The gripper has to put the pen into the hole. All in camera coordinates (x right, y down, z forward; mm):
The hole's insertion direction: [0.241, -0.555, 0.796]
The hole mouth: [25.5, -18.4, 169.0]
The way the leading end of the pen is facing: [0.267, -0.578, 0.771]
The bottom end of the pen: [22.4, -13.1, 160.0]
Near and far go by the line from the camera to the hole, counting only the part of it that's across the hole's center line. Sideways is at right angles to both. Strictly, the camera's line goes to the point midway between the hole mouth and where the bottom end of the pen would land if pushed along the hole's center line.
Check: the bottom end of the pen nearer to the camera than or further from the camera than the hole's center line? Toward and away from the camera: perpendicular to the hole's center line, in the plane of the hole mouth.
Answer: Nearer
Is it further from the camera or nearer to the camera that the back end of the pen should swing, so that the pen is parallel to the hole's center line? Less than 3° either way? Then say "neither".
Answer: neither
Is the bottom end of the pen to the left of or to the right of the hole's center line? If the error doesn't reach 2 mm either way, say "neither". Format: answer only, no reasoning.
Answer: neither
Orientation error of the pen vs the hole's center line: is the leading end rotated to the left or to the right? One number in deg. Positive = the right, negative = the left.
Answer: 1
